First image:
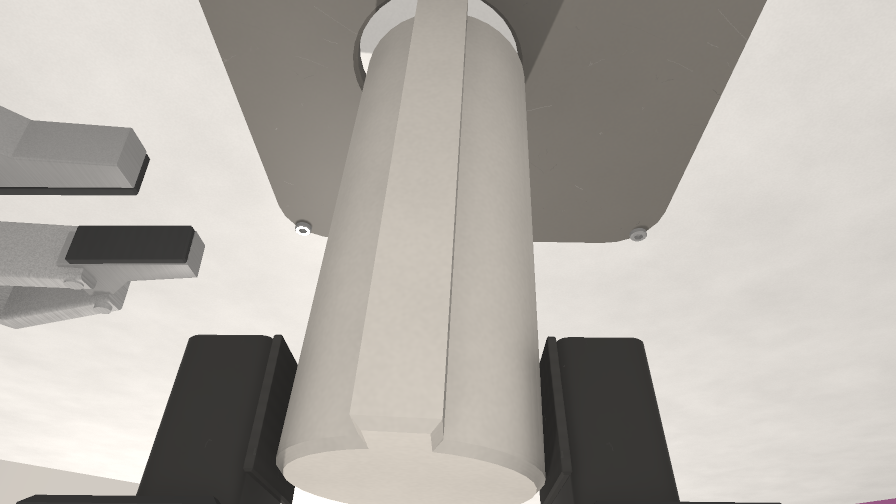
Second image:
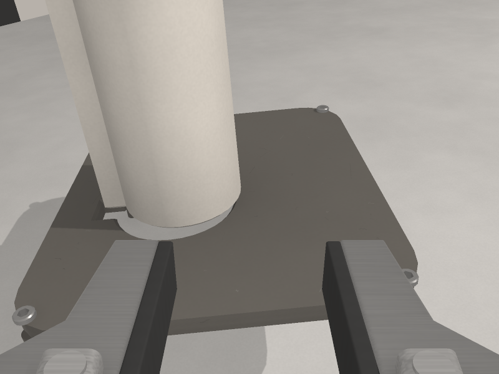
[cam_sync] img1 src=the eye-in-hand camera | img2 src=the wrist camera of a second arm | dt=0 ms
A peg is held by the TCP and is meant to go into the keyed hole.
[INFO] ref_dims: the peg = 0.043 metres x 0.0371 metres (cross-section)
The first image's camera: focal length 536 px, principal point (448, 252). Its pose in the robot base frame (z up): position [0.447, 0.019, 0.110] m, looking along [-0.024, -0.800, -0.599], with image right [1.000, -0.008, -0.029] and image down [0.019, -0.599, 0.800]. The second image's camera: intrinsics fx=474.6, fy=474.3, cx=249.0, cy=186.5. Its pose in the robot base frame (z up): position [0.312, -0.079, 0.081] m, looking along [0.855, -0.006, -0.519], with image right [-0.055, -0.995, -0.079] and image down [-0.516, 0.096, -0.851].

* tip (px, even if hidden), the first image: (446, 83)
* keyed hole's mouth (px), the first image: (437, 69)
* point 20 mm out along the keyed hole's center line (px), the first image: (434, 125)
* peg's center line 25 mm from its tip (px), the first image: (439, 156)
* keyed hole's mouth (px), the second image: (175, 202)
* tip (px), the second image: (184, 195)
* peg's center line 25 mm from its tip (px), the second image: (171, 124)
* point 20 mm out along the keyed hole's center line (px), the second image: (164, 146)
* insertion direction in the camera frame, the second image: [0.08, 0.85, 0.52]
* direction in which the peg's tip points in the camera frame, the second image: [0.07, 0.84, 0.54]
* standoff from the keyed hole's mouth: 1 mm
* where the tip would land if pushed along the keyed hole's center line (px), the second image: (184, 197)
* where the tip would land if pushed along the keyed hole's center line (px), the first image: (446, 80)
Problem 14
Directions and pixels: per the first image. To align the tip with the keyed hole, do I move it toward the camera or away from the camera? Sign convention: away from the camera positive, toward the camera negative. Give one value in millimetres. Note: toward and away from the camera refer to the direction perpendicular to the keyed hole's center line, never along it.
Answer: -3
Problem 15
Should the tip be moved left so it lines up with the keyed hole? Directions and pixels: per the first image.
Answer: yes
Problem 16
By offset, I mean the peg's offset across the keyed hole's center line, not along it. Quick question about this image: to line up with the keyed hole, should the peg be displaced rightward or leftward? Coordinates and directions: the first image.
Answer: It should be displaced leftward.
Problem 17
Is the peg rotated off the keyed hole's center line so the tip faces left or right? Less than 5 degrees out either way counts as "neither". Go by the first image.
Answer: neither
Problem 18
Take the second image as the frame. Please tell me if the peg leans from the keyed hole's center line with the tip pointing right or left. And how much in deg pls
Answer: 0 degrees
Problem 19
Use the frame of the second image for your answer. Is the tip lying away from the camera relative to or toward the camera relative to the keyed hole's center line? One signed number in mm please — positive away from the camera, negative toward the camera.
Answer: +1
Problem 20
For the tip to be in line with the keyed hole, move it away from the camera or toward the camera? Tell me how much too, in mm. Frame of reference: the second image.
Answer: toward, 1 mm
